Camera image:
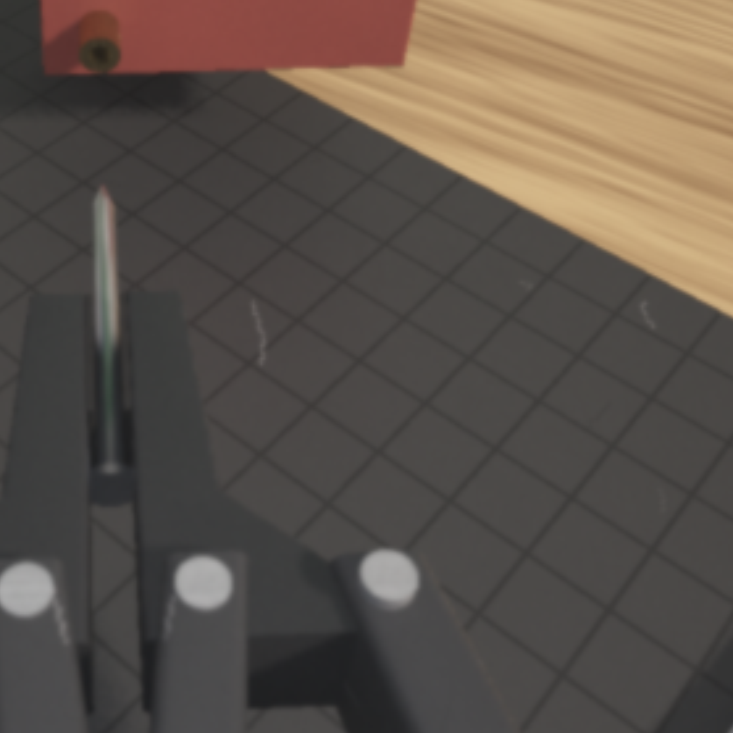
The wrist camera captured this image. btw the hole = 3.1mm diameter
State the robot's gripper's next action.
It's lined up and straight, so push it straight in.

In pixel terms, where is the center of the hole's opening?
[99, 55]

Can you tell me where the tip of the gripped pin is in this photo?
[102, 186]

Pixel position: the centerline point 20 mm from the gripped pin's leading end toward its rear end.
[105, 305]

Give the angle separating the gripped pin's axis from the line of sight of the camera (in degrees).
41.6 deg

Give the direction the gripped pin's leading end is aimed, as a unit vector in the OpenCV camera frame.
[-0.04, -0.72, 0.69]

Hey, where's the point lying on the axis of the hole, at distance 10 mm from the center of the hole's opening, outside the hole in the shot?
[101, 99]

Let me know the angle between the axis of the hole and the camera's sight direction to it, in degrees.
35.2 deg

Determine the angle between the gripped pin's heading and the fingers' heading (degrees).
0.0 deg

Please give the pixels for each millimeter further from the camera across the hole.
6.0

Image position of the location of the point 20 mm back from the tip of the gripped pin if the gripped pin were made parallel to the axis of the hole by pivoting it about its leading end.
[105, 305]

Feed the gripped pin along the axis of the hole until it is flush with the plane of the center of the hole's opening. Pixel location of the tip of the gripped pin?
[98, 55]

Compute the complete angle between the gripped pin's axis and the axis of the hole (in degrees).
0.1 deg
